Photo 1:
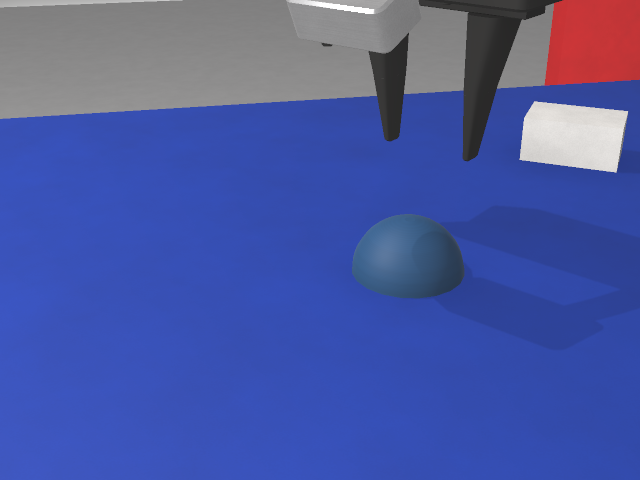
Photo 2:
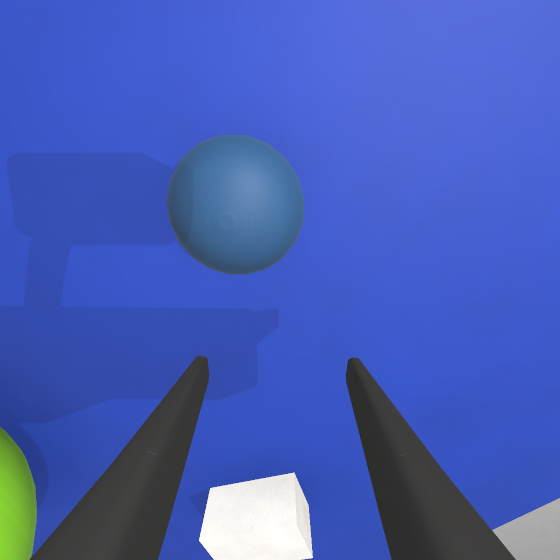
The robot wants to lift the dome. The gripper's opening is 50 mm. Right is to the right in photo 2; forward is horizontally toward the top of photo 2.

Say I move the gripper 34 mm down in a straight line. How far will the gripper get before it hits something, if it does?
All the way
